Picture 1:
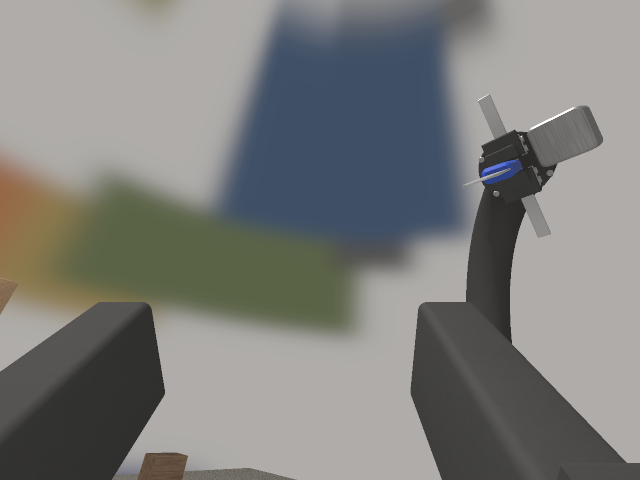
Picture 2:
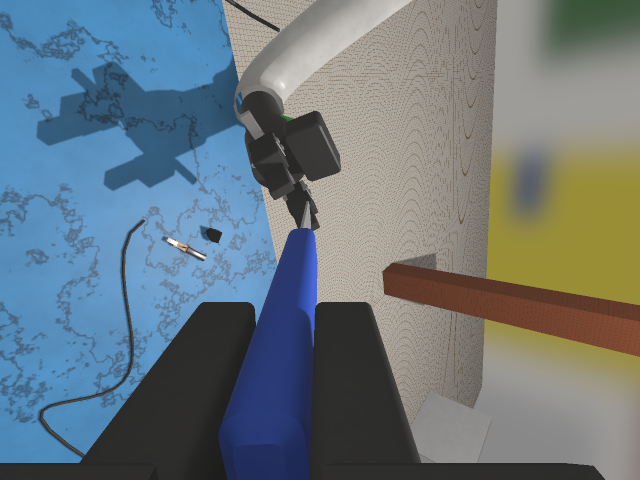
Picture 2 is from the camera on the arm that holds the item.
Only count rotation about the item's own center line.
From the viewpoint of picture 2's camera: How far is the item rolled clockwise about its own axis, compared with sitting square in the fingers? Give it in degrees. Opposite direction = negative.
-5
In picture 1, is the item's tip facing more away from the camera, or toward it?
toward
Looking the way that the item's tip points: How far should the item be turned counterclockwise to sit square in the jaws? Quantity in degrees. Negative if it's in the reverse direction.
-5
